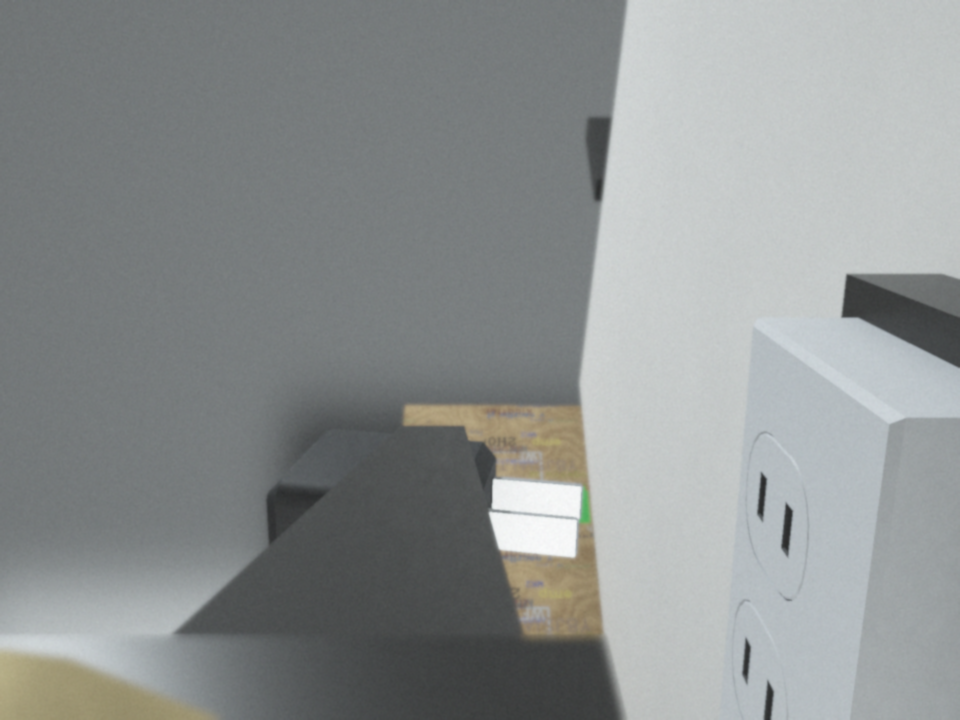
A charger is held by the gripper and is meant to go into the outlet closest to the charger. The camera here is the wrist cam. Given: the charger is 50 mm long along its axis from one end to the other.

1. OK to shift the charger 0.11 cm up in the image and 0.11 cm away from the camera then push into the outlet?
Not yet. Swing the charger's tail end 5 deg down in the image and 8 deg towards the camera, pivoting on its tip. Then make that move, and guide it straight in.
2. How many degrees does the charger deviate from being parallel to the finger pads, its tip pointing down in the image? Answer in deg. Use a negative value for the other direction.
+1
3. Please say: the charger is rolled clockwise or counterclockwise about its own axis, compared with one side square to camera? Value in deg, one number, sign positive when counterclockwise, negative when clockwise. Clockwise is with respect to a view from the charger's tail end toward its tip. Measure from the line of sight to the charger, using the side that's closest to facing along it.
-27
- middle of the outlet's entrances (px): (773, 512)
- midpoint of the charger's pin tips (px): (580, 518)
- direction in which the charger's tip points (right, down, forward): [0.99, 0.07, -0.15]
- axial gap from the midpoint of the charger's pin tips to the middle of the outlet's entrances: 3.26 cm
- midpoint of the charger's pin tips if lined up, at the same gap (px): (579, 511)
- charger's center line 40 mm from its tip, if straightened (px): (340, 517)
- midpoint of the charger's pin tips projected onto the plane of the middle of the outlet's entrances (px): (776, 519)
